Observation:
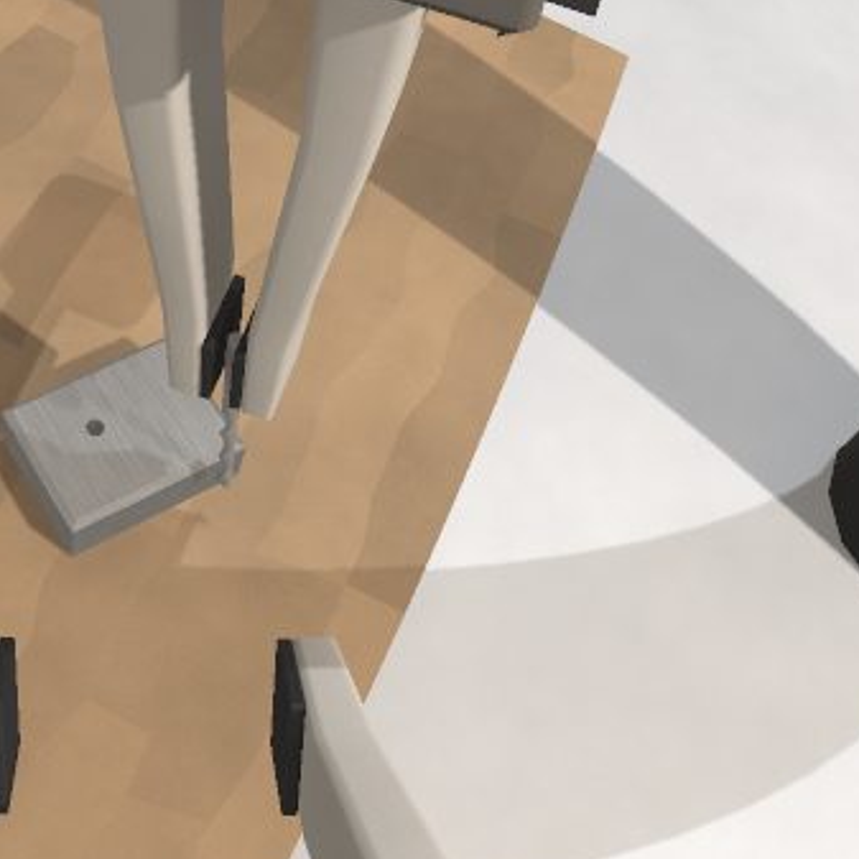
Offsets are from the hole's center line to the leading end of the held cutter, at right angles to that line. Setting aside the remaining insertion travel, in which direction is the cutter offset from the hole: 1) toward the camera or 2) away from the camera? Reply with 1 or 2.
1
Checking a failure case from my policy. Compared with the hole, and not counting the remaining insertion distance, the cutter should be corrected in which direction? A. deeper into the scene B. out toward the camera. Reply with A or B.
A
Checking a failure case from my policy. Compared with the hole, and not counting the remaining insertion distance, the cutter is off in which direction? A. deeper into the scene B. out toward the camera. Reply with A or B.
B
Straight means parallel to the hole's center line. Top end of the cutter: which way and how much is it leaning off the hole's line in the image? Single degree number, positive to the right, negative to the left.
-4.9°
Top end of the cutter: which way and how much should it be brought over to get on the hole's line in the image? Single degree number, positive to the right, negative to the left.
4.9°
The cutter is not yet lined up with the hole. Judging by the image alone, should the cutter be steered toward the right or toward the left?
Toward the left
